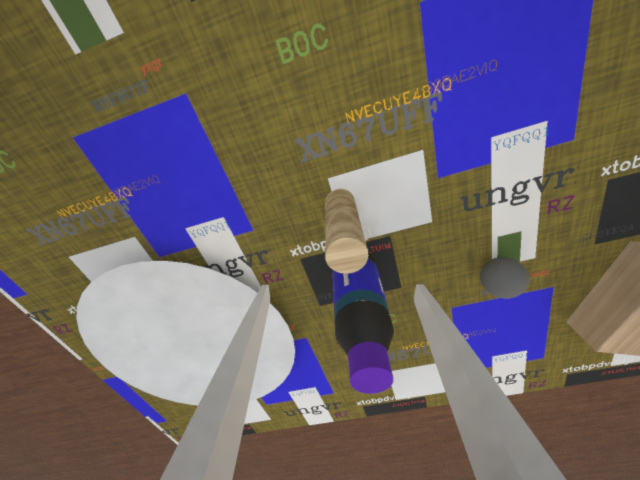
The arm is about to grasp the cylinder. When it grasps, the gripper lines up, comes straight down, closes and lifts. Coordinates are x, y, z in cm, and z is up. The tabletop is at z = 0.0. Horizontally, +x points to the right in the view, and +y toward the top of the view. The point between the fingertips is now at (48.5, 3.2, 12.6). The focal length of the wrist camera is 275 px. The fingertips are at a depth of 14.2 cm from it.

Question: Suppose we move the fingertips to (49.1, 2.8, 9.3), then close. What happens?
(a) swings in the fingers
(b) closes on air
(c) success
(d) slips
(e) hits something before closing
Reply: b
